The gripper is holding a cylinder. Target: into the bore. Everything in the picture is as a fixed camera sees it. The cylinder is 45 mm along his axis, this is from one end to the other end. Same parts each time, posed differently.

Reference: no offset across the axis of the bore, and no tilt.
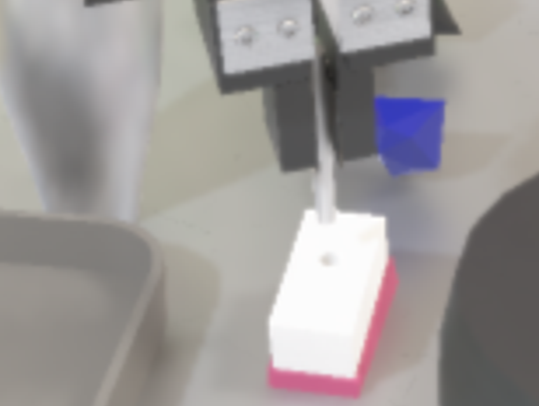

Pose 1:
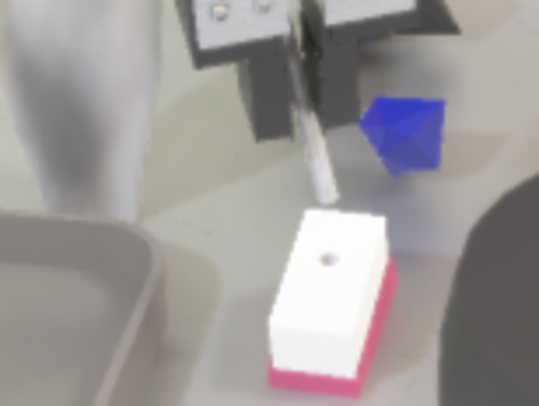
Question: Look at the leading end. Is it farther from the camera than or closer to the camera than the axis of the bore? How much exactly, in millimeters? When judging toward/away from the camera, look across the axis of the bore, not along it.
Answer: 3 mm closer
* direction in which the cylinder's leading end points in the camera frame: [0.25, 0.87, 0.43]
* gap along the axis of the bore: 20 mm

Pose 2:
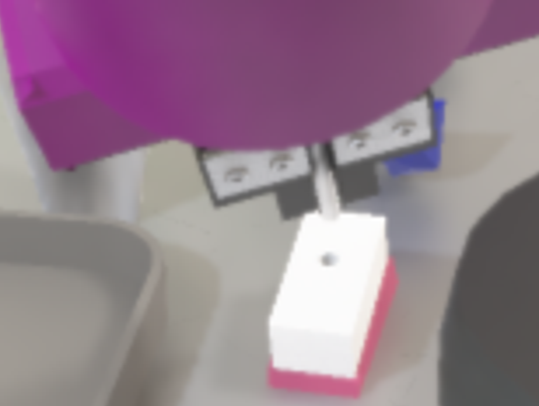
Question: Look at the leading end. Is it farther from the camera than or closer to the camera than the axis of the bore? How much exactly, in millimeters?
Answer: 5 mm closer
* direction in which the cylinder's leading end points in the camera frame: [0.13, 0.40, 0.91]
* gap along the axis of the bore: 18 mm

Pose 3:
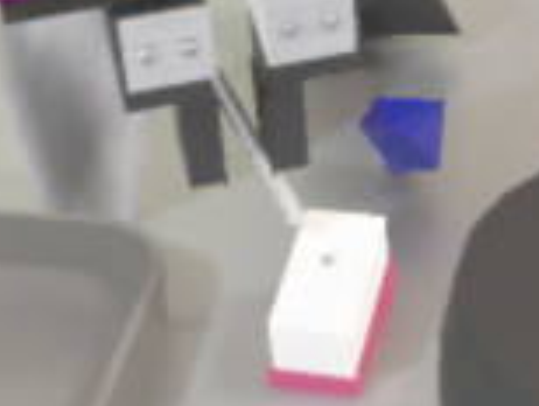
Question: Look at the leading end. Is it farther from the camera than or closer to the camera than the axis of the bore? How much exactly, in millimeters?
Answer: 7 mm farther
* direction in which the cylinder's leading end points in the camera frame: [0.40, 0.66, 0.64]
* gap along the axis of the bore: 6 mm

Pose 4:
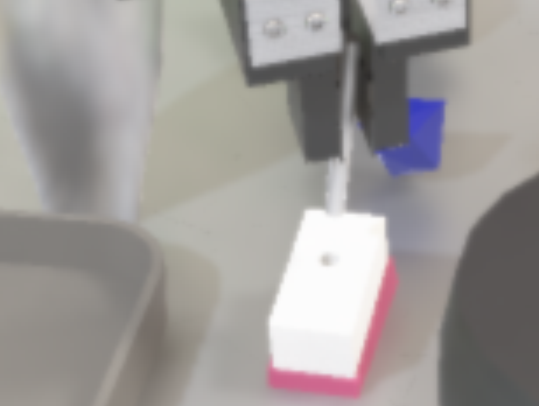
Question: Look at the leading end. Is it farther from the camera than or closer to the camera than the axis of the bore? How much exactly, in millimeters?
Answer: 2 mm farther
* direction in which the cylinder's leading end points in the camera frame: [-0.05, 0.77, 0.64]
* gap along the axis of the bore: 12 mm

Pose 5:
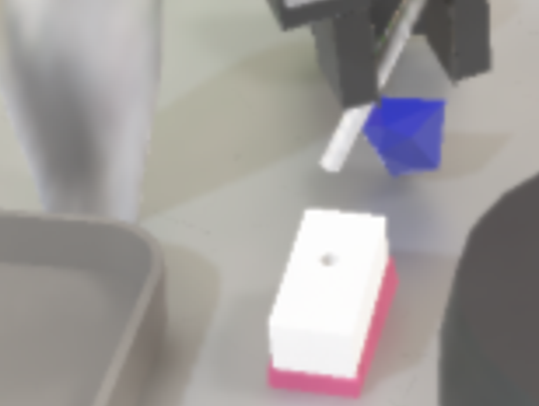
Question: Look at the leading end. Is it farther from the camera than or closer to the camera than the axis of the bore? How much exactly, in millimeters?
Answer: 5 mm closer
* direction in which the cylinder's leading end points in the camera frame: [-0.40, 0.81, 0.43]
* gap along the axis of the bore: 31 mm

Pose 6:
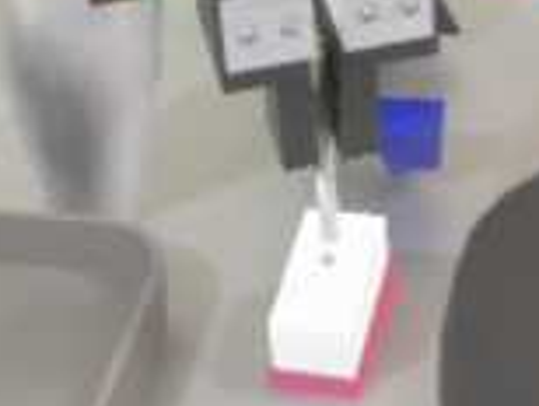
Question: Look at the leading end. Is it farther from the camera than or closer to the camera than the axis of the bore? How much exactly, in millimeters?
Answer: 8 mm closer
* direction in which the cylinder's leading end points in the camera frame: [0.11, 0.98, 0.16]
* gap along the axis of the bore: 12 mm

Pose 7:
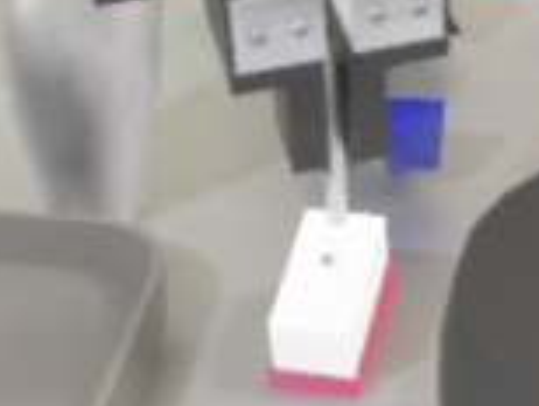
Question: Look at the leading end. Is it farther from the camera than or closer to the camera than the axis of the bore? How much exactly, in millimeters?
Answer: 3 mm closer
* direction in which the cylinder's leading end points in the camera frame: [0.08, 0.74, 0.66]
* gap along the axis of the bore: 14 mm
